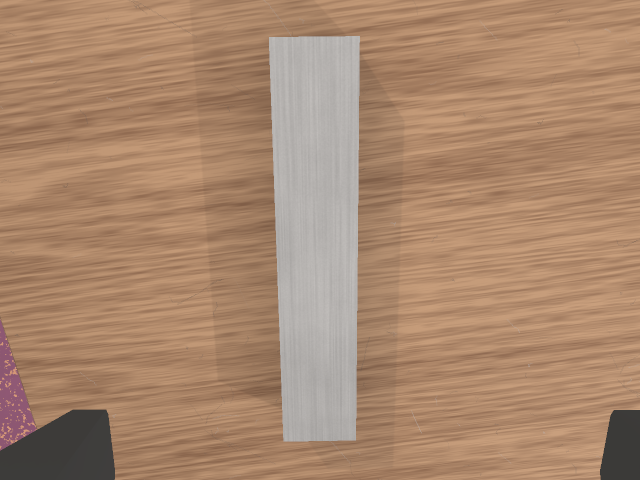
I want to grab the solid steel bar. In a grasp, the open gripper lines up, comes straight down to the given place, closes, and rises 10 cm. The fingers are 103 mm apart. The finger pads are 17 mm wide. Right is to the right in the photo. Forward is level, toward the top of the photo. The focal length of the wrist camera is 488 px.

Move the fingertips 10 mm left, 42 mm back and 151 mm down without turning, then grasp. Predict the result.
It swings in the fingers, since they grip too far from its center of mass.
